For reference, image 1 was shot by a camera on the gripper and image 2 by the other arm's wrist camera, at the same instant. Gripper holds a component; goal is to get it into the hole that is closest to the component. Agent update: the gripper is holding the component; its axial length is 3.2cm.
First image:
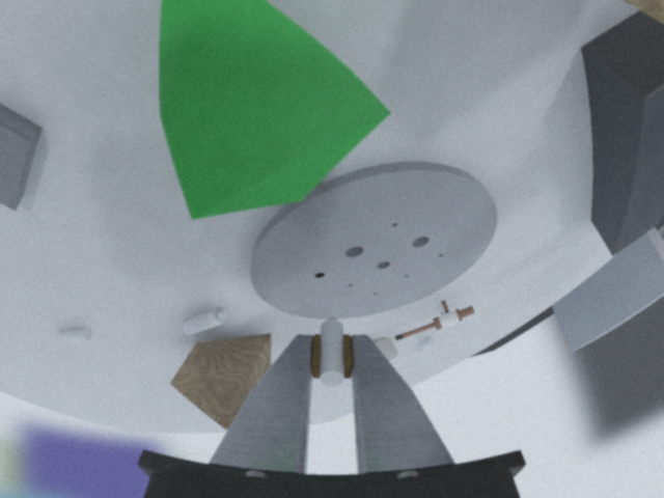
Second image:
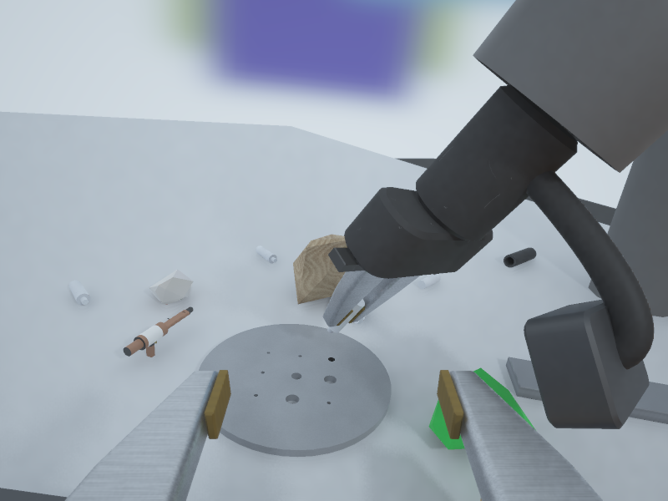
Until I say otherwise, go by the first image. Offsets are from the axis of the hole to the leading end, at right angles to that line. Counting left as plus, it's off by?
-1.4 mm

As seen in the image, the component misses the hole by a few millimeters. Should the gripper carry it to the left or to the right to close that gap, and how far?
To the left, 1.4 mm

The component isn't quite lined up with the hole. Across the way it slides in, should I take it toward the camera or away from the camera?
toward

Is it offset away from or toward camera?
Away

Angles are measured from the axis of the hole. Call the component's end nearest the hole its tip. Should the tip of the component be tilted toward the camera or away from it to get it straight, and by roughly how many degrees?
Toward the camera, 31°

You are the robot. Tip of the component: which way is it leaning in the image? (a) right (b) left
a

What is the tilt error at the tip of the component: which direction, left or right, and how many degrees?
Right, 7°

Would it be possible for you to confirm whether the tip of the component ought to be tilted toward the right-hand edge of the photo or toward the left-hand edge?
It ought to be tilted toward the left-hand edge.
